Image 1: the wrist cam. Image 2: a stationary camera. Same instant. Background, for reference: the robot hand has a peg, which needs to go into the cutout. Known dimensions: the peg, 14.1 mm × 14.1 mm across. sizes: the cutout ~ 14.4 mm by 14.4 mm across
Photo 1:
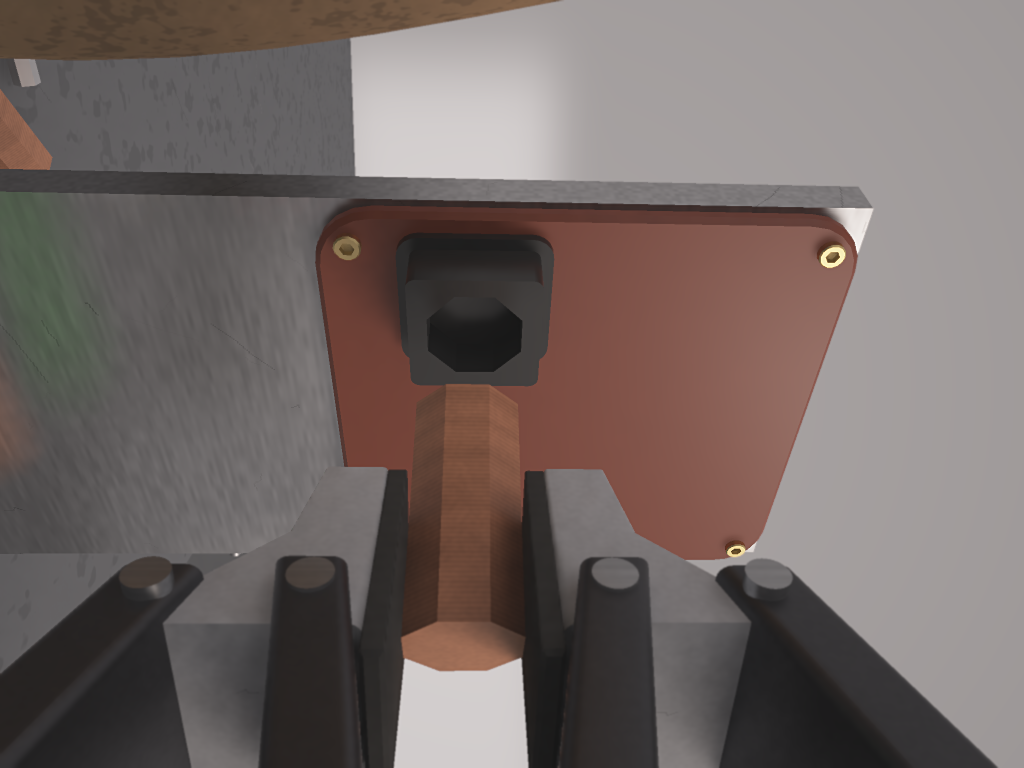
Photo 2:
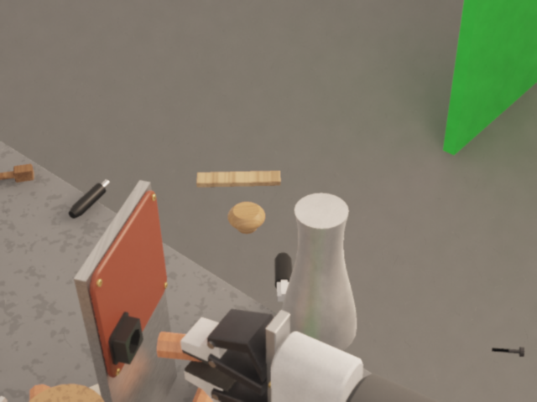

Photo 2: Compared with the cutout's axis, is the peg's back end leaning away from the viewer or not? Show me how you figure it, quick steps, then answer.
If it were straight, the peg would be seen about 71° from end-on
It's seen about 77° from end-on
Its back end leans 77 - 71 = 6° away from the viewer, so its tip points toward the viewer
So: Yes

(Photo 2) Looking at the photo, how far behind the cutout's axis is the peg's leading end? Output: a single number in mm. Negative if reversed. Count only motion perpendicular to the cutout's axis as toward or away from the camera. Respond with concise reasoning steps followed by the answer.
Photo 2: tip at [160, 344], cutout at [134, 341]
Photo 1: tip at [467, 416], cutout at [474, 336]
Let g be the gap along the axis, d the offset away from photo 2's camera, and s the offset downward in photo 2
s ≈ -1.8 mm
In photo 2 it looks 14.6 mm out along the axis: 0.94 g + 0.35 d = 14.6
In photo 1 it looks -0.9 mm across the axis (right is positive): -0.79 d - 0.61 s = -0.9
Solving: g = 14.6 mm, d = 2.5 mm
So: 2.5

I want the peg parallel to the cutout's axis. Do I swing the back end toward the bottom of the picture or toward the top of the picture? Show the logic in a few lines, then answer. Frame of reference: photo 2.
Tip at [160, 344]
10 mm back along its center line: [177, 346]
If it were straight, that would be at [176, 348]
The difference has a component of 2.2 px toward the top of the picture
At about 1.76 px/mm, that's 2.2 / 1.76 = 1.2 mm
Its back end leans asin(1.2 / 10) = 7° that way, so its tip points toward the bottom of the picture
So: Down

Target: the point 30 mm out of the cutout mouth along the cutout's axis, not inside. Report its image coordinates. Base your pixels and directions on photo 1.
[472, 482]

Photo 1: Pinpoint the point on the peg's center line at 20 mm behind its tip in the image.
[465, 540]

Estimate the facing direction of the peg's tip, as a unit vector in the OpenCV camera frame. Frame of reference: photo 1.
[-0.03, -0.77, 0.64]

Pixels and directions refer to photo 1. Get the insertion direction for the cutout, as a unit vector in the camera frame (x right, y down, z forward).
[-0.03, -0.66, 0.75]

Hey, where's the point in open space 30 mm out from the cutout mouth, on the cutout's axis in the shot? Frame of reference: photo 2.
[182, 352]

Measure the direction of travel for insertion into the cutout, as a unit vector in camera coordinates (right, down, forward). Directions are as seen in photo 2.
[-0.95, -0.18, 0.24]

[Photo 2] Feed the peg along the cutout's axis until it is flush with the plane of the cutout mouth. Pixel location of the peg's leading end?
[136, 338]

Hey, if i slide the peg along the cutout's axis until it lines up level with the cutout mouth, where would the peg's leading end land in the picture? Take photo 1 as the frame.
[468, 350]
